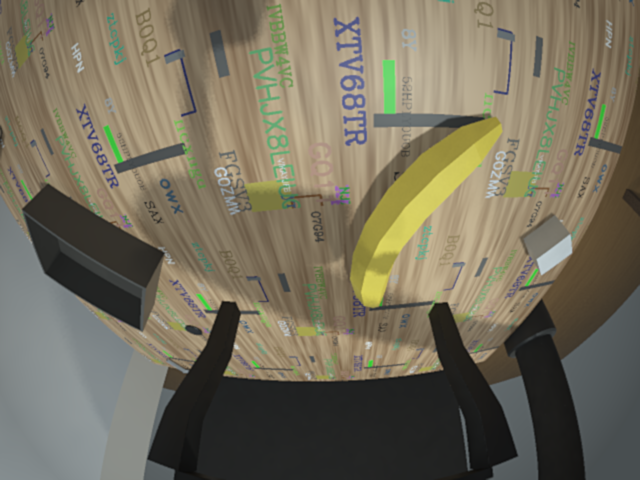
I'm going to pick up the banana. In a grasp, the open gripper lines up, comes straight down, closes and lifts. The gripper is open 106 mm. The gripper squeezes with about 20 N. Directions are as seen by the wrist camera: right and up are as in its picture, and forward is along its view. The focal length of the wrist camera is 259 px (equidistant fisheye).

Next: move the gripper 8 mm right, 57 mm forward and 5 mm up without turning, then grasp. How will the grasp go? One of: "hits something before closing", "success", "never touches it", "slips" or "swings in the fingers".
success

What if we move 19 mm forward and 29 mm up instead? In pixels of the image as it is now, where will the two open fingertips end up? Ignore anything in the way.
(246, 253) and (420, 254)

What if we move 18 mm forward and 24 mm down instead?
(249, 337) and (416, 337)

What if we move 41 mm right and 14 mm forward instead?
(314, 303) and (477, 298)

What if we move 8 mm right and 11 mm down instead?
(254, 327) and (442, 326)
